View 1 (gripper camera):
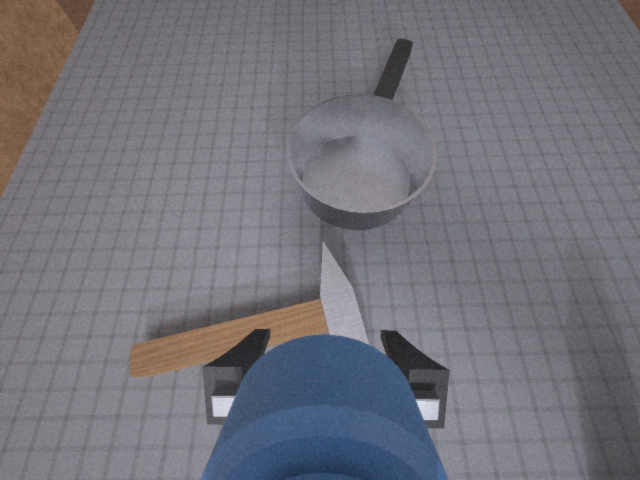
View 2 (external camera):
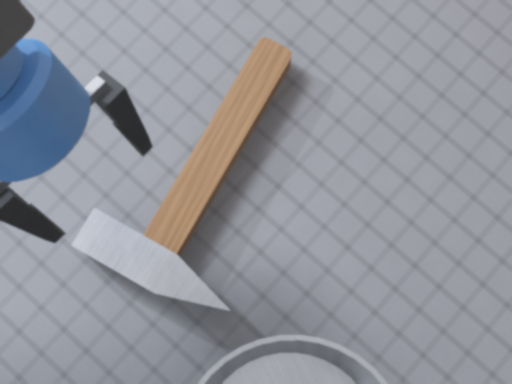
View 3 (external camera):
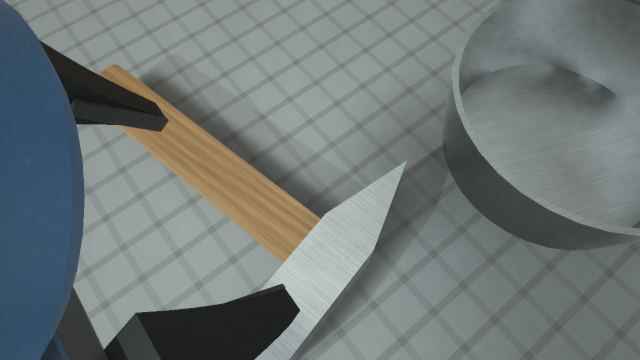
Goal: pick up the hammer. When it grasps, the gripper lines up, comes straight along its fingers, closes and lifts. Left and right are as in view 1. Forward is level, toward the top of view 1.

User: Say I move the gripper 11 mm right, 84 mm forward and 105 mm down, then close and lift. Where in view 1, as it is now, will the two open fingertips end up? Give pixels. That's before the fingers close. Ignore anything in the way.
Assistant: (303, 258) and (367, 259)

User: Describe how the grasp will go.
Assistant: It swings in the fingers, since they grip too far from its center of mass.
